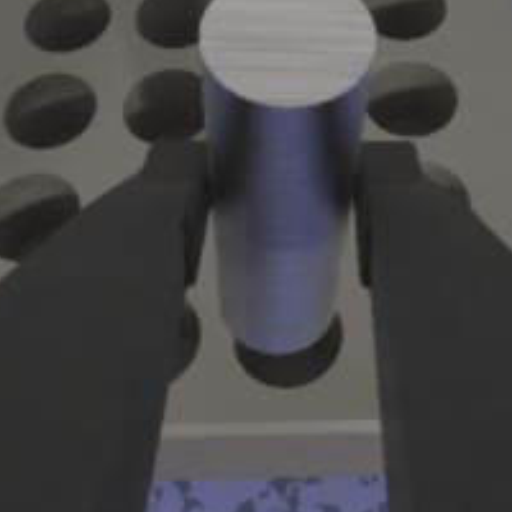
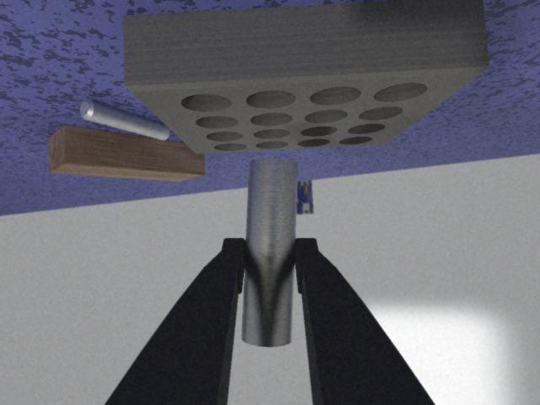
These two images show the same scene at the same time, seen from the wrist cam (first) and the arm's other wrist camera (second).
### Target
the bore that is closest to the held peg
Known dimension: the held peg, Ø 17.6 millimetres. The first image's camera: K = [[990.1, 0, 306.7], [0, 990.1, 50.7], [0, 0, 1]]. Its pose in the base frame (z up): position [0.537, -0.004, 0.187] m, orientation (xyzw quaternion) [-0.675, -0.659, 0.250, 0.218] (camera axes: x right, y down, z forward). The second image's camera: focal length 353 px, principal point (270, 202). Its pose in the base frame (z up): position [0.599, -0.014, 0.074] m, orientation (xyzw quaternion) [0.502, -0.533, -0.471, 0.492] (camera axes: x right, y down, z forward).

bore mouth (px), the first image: (287, 333)
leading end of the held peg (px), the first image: (277, 296)
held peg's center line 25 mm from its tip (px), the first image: (281, 213)
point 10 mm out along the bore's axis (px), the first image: (283, 308)
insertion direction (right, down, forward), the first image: [0.05, 0.62, 0.78]
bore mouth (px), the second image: (270, 100)
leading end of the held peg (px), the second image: (273, 163)
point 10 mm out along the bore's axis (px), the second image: (272, 126)
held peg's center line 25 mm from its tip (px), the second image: (270, 233)
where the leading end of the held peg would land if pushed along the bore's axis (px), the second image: (269, 95)
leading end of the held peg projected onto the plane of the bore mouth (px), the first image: (288, 360)
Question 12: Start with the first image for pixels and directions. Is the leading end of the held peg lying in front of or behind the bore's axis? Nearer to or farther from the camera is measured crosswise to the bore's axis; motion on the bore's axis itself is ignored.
in front
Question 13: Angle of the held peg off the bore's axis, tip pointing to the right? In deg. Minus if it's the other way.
-5
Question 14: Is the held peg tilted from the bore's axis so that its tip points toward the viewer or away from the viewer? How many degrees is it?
away, 1°
